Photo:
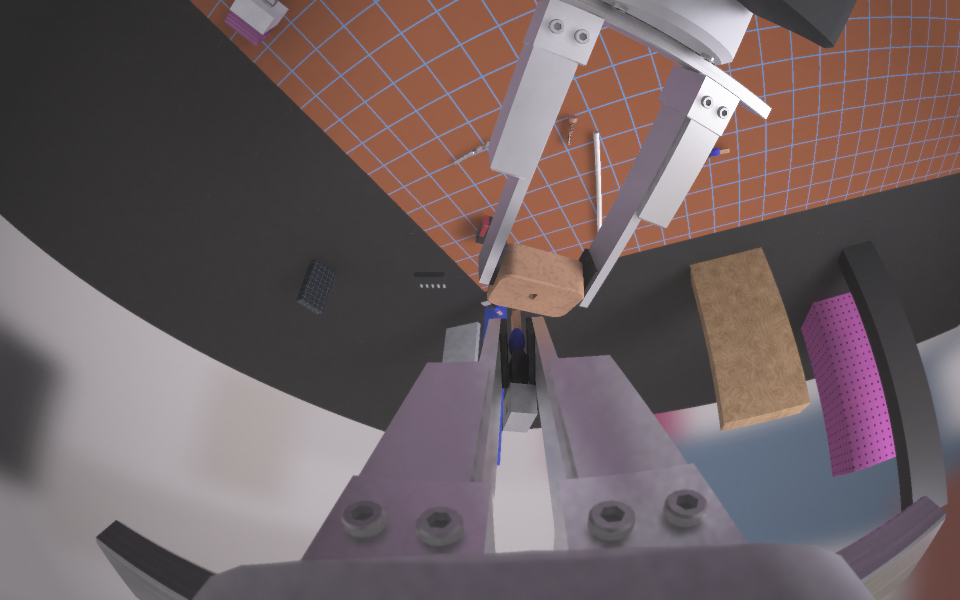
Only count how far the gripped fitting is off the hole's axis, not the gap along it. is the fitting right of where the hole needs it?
no
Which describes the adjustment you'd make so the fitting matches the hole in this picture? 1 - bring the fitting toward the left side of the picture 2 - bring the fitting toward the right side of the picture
2
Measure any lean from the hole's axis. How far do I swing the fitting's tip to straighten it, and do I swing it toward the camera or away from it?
19°, toward the camera
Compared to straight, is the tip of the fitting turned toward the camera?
No
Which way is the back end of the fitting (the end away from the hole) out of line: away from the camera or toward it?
Toward it
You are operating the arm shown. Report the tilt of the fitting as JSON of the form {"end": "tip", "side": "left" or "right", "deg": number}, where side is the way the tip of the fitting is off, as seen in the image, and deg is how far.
{"end": "tip", "side": "left", "deg": 5}
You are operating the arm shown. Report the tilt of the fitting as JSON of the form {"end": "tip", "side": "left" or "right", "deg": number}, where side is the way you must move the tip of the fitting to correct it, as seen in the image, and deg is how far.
{"end": "tip", "side": "right", "deg": 5}
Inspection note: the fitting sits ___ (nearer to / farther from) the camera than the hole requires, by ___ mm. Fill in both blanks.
Nearer to, 8.6 mm
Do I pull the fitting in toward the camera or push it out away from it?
Push it out away from the camera, 8.6 mm.
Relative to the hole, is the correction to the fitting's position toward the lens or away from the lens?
Away from the lens
